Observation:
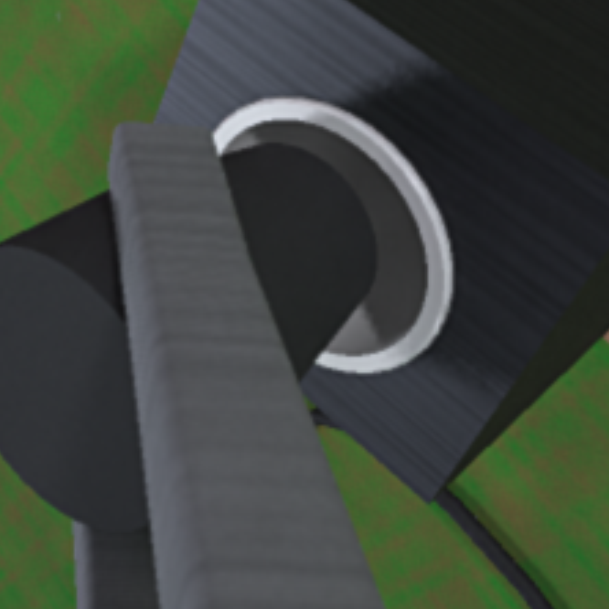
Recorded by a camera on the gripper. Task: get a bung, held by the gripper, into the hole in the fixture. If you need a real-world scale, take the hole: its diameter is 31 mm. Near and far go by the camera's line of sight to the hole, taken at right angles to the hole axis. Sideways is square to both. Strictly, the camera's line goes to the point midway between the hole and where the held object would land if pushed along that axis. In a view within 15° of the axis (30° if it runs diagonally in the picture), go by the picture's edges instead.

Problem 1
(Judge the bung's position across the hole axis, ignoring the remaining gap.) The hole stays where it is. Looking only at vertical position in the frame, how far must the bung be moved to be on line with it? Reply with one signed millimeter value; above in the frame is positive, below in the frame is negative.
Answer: -2.0 mm
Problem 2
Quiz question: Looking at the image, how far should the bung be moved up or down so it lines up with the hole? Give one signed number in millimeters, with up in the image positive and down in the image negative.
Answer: -2.0 mm
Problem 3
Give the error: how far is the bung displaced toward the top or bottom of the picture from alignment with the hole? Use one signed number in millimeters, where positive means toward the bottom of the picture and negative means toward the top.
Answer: -2.0 mm
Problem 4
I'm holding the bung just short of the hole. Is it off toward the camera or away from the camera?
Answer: It's off away from the camera.
